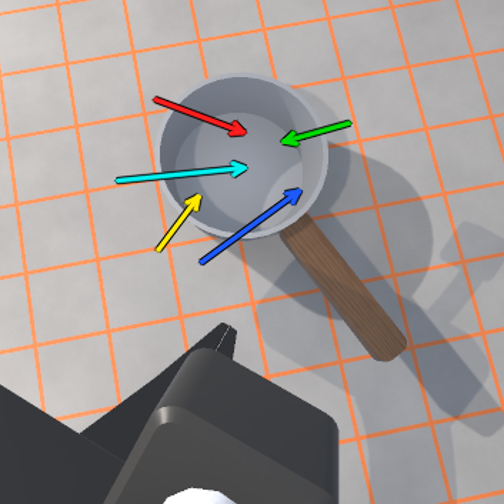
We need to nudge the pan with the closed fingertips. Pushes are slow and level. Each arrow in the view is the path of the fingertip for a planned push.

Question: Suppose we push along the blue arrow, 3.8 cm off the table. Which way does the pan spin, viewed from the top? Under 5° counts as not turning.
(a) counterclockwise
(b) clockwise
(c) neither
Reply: a
